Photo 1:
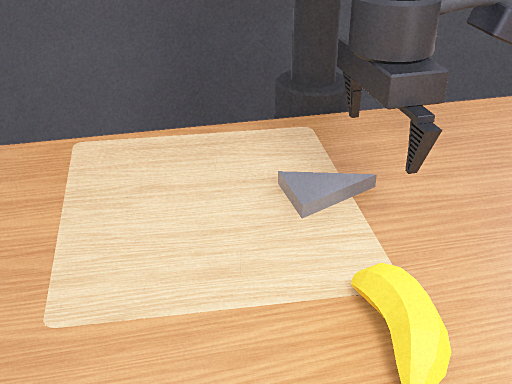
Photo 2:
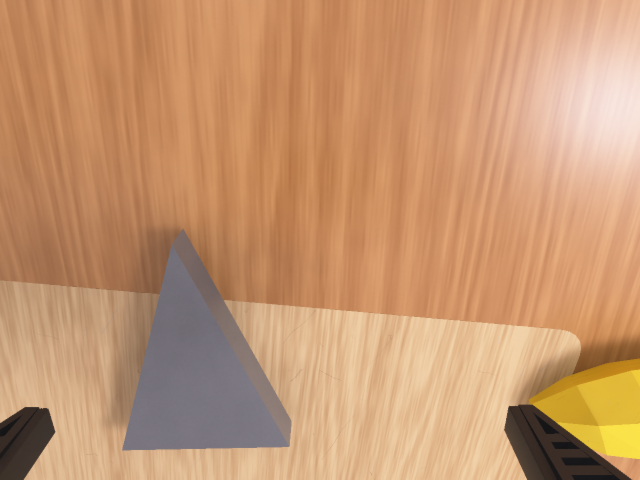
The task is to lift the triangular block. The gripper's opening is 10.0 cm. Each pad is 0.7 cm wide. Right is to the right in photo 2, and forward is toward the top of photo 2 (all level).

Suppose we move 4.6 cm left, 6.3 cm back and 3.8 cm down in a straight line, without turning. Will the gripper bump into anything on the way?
No
